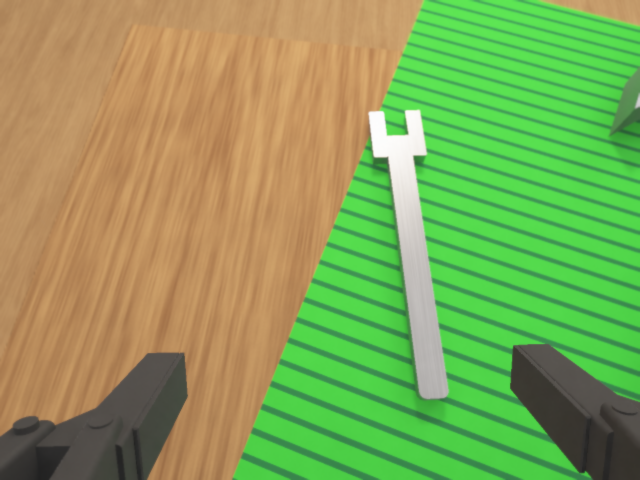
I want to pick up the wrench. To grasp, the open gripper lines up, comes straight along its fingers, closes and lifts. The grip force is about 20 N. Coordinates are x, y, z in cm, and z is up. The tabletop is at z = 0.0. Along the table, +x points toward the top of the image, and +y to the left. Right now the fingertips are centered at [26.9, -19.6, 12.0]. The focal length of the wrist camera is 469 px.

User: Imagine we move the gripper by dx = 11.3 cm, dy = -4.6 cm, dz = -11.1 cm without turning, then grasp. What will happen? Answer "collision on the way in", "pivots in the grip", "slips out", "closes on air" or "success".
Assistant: success
